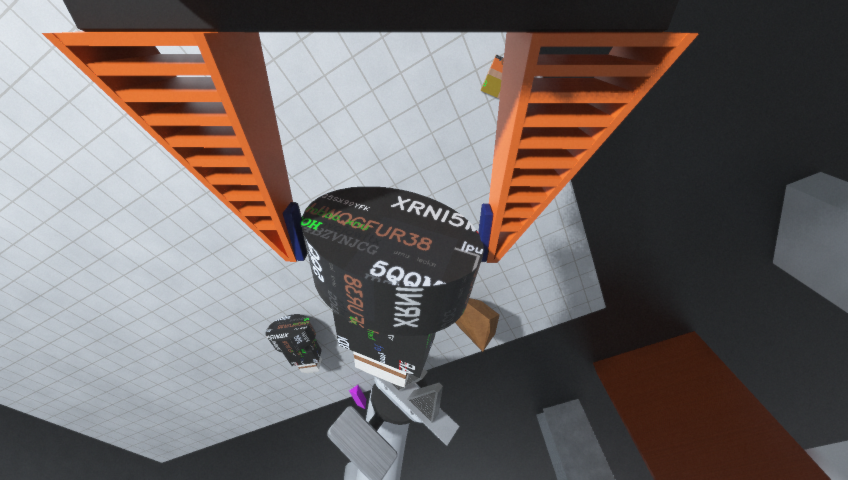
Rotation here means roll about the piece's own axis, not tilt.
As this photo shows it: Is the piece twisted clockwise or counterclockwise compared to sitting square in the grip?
Clockwise

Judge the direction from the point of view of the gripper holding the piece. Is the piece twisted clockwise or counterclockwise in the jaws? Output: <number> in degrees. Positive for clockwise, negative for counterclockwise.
19

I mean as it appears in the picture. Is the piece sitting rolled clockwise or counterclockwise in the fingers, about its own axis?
Clockwise

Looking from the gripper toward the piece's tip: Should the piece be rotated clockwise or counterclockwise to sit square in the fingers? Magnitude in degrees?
19° counterclockwise
